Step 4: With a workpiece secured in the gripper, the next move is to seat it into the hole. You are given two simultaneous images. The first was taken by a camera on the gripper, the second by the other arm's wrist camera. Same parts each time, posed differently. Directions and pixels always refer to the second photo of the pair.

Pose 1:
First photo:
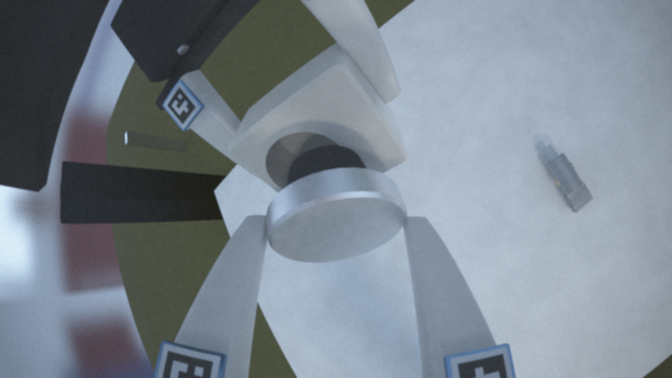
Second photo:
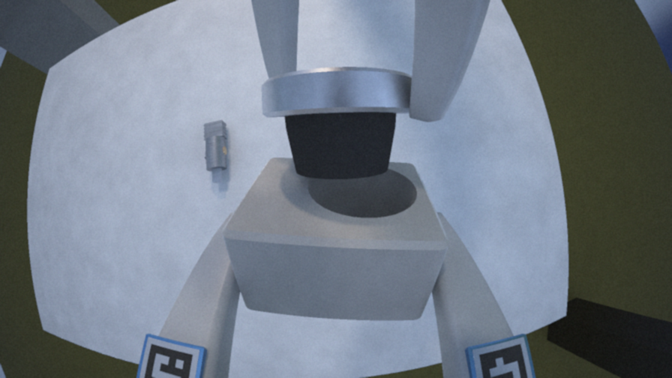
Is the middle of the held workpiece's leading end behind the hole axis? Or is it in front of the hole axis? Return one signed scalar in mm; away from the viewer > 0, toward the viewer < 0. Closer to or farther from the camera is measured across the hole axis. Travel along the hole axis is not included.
3.3
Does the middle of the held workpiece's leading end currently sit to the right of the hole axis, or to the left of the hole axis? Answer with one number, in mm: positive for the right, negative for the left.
-6.2
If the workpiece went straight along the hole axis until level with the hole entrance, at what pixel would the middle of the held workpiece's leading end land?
(341, 179)
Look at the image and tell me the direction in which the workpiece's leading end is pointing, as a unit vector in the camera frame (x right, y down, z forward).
[0.03, 0.97, 0.26]

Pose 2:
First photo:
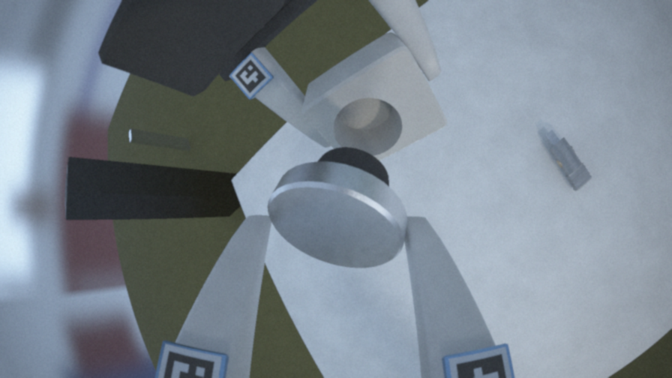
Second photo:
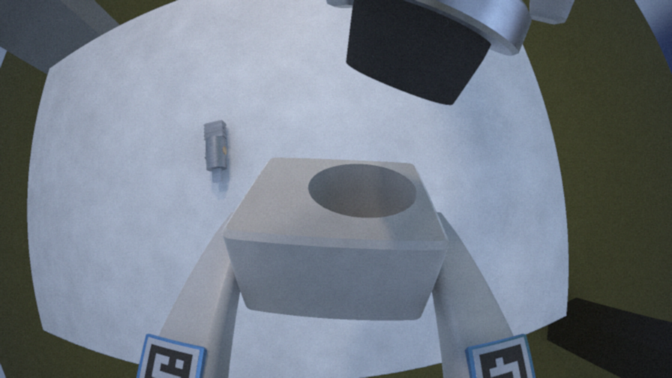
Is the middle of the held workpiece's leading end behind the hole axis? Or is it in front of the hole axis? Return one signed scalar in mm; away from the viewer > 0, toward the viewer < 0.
-3.3
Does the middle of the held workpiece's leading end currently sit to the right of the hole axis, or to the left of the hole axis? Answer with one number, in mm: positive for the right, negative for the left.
7.4
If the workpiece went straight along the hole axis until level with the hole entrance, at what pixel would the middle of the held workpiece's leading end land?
(388, 194)
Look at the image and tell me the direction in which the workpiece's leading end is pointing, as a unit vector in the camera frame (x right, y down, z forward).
[-0.27, 0.77, 0.58]
